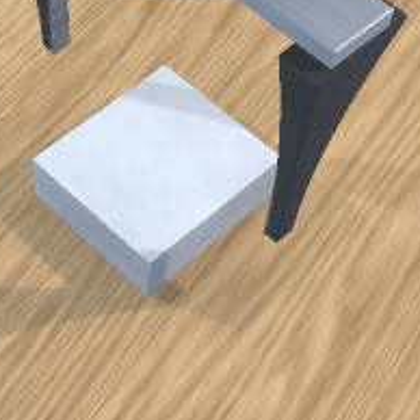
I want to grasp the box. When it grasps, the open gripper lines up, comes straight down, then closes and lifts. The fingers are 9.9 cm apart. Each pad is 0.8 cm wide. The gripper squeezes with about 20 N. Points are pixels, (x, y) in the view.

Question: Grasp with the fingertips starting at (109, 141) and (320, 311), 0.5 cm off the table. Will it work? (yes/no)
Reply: no
